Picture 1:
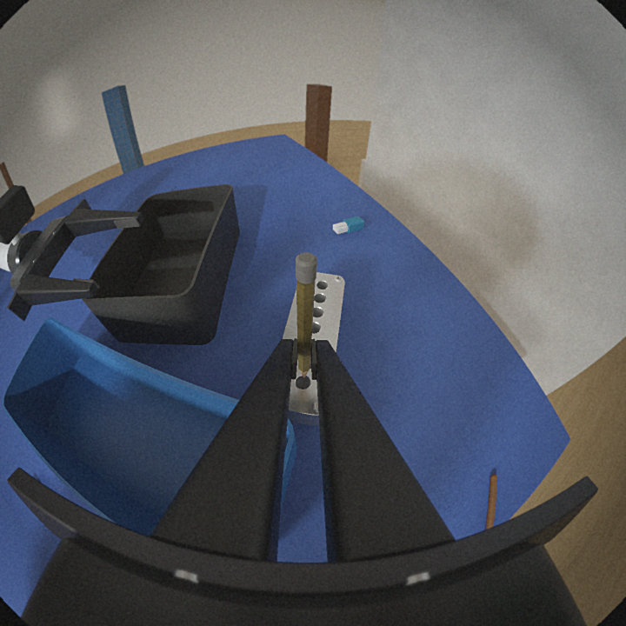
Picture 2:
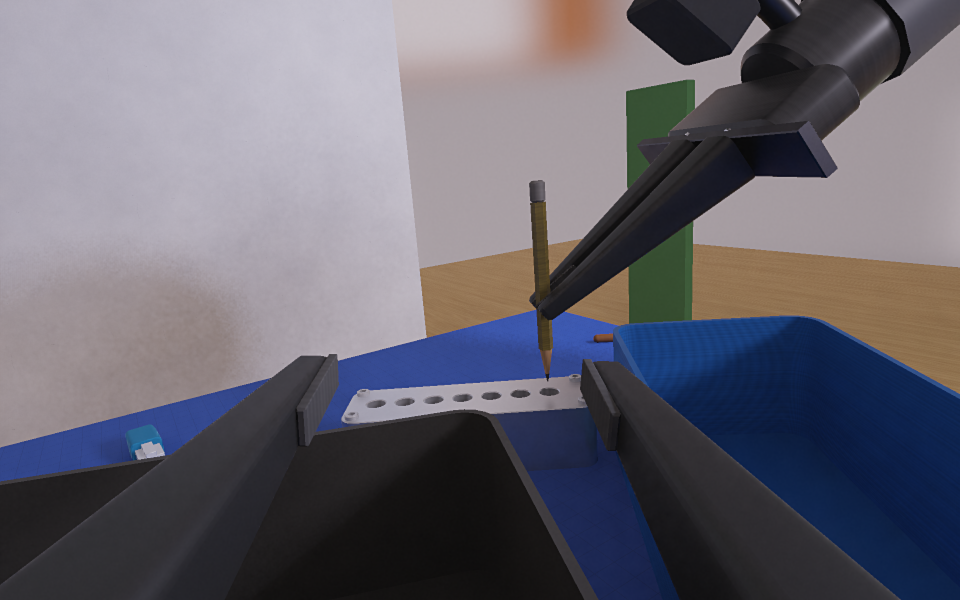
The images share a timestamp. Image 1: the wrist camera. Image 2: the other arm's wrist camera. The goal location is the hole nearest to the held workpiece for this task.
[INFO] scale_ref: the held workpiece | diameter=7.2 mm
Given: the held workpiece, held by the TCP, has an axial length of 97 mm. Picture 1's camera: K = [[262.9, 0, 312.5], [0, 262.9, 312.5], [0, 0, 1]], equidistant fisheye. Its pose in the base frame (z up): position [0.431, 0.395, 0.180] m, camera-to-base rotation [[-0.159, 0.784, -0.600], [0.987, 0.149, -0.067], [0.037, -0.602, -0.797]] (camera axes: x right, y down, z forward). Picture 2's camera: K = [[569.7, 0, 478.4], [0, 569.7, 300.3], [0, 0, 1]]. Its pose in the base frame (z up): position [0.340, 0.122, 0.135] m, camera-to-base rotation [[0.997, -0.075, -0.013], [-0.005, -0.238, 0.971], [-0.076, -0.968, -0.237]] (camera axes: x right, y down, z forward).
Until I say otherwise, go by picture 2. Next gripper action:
It's lined up and straight, so slide it straight in.
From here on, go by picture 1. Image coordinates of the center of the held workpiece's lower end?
(304, 378)
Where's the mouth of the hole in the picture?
(302, 382)
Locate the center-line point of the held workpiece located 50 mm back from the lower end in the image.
(304, 336)
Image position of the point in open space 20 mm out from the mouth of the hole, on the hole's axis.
(302, 369)
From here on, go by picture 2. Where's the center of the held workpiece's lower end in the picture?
(547, 381)
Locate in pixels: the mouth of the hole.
(549, 391)
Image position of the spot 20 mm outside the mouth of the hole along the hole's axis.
(547, 353)
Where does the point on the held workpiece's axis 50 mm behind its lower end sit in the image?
(542, 282)
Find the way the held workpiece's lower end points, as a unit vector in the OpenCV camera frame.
[0.08, 0.97, 0.24]
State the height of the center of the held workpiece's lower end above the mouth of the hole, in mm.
5 mm
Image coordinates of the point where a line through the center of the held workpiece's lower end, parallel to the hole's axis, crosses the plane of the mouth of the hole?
(548, 391)
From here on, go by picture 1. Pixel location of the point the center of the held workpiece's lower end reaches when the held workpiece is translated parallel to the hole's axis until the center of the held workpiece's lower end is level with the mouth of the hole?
(303, 381)
